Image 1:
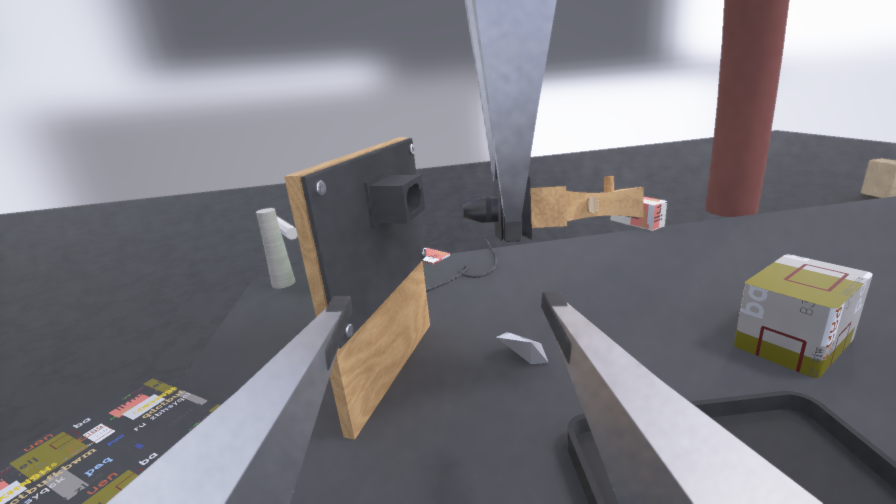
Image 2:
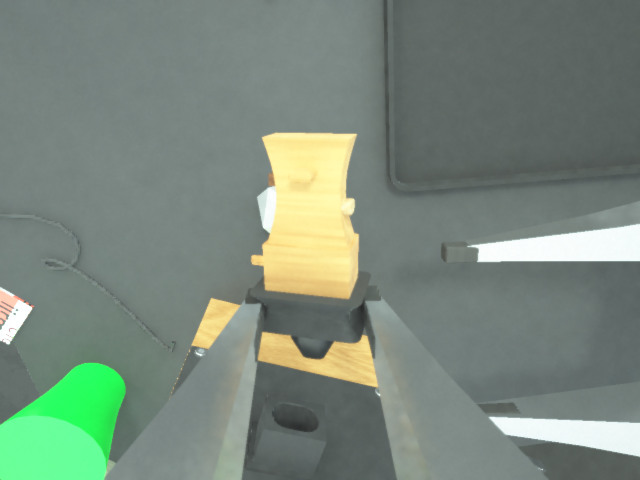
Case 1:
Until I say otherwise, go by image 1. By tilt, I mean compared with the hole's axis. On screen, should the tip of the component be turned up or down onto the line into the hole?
up
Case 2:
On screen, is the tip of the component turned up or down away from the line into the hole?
down
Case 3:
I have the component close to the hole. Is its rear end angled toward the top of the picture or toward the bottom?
Top
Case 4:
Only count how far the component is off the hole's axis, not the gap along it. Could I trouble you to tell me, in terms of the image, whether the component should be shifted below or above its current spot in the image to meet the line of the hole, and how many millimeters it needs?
Above, 6 mm
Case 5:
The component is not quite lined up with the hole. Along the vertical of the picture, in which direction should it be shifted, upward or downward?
Upward
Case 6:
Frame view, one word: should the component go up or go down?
up
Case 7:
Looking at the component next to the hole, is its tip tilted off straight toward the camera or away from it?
Its tip is tilted off toward the camera.
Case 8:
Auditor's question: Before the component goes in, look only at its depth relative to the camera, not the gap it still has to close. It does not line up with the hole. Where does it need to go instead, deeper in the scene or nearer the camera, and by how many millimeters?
Nearer the camera, 2 mm
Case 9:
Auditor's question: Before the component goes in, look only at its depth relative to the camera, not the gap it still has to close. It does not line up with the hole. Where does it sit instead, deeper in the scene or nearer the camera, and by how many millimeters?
Deeper in the scene, 2 mm
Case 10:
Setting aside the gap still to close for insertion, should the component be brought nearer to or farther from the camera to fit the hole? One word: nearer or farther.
nearer
